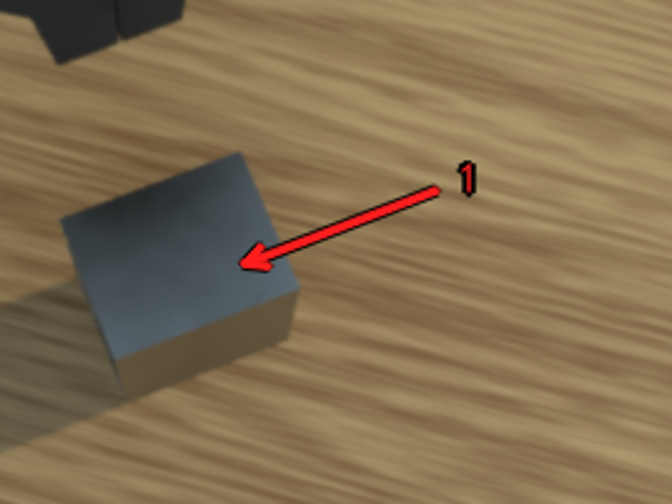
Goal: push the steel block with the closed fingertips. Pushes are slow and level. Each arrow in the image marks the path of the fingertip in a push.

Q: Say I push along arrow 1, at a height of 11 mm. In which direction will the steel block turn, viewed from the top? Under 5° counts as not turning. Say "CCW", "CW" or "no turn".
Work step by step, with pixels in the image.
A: The push goes from (435, 190) to (245, 263).
In the image, it goes mostly left.
The center of mass is at (180, 283). Projected to the push's height, it's at (181, 288).
The push's line passes through the center of mass.
Pushing left, through the center of mass, slides it with almost no turn.
Answer: no turn
